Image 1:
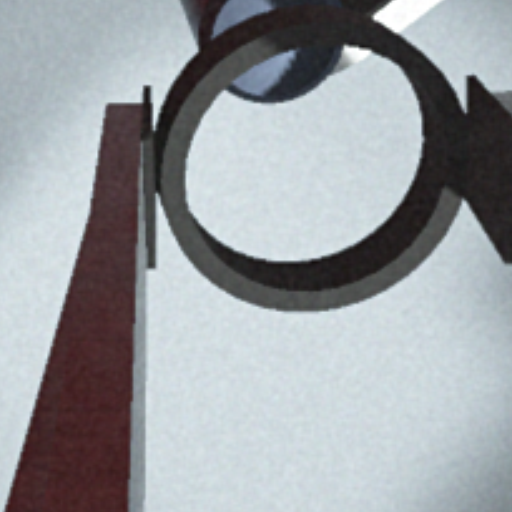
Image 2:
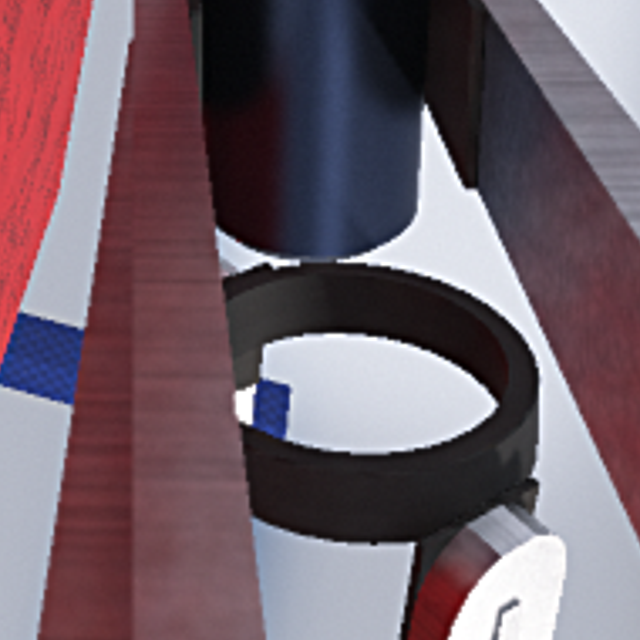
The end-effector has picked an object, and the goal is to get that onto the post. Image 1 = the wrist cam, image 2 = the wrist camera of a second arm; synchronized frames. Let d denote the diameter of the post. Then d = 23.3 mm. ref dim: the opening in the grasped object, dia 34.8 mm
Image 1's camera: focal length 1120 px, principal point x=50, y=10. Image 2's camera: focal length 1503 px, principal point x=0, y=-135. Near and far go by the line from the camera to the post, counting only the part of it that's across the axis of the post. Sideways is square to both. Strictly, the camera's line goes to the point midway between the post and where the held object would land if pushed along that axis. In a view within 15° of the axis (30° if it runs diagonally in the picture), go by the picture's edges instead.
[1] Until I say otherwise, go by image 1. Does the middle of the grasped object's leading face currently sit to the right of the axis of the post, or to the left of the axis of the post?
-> left
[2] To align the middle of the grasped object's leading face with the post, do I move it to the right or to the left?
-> right
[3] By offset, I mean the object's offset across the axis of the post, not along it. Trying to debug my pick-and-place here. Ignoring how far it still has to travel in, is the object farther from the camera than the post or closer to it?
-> Farther
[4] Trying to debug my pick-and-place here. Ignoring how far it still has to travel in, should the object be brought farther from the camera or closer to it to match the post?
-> Closer
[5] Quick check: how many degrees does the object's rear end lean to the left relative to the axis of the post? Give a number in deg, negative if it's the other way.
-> -4
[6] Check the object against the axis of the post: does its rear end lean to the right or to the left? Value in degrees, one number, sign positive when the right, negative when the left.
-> 4
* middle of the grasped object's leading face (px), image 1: x=299, y=147
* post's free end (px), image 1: x=274, y=38
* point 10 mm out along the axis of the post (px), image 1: x=287, y=59
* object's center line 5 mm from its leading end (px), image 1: x=309, y=161
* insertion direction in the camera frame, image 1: [0.01, -0.28, 0.96]
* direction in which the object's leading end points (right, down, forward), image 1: [-0.07, -0.27, 0.96]
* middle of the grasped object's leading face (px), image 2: x=348, y=354
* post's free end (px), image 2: x=303, y=209
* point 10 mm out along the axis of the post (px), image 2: x=301, y=289
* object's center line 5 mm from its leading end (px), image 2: x=349, y=392
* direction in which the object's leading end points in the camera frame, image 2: [-0.07, -0.96, -0.27]
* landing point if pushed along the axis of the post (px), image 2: x=355, y=181
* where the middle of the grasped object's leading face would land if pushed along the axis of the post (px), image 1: x=269, y=89
